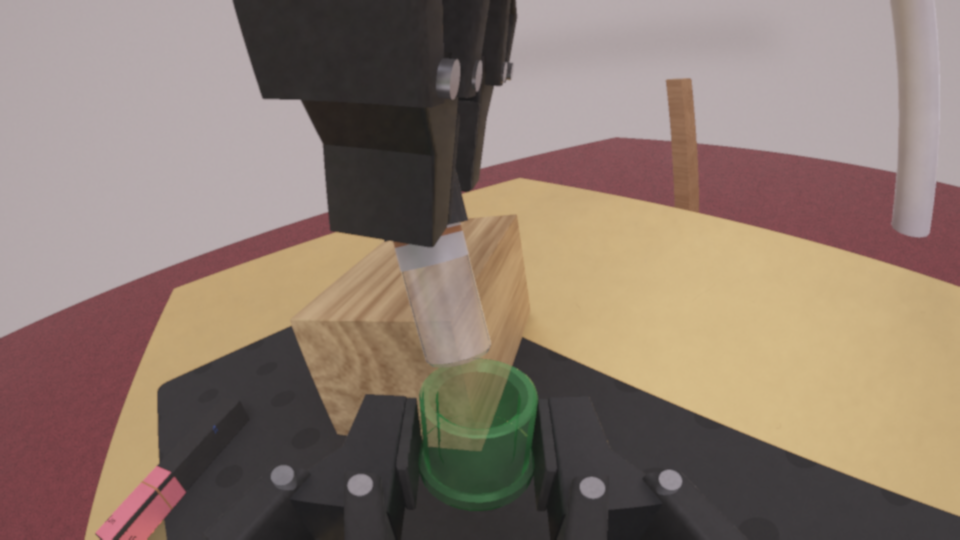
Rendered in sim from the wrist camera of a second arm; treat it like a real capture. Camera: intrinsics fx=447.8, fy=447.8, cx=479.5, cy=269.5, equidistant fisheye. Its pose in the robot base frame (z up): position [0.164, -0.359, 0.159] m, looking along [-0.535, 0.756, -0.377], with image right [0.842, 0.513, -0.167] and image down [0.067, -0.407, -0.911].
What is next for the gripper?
Swing the held test tube's back end 15 deg to the right and 21 deg nearer to the camera, pivoting on its tip. Shift the held test tube 3.9 mm to the right and 3.4 mm nearer to the camera. Then guide it straight in.

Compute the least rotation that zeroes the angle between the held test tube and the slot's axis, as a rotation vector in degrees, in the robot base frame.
[9, 24, -3]

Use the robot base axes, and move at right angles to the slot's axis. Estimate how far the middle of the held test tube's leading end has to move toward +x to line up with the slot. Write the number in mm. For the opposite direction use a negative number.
5.0

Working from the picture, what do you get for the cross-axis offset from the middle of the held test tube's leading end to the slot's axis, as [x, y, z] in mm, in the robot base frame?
[5.0, -0.9, -1.0]

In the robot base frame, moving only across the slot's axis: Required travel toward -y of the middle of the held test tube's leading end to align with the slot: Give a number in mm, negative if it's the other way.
0.9

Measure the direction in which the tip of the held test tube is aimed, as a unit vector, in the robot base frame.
[0.22, -0.19, -0.96]
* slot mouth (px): [478, 393]
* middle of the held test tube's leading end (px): [459, 356]
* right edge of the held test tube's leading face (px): [488, 349]
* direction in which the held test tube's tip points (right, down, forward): [0.24, 0.97, 0.10]
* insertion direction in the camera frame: [-0.02, 0.90, 0.45]
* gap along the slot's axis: 6.9 mm
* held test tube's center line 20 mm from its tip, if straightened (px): [459, 265]
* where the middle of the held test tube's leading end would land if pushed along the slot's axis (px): [459, 382]
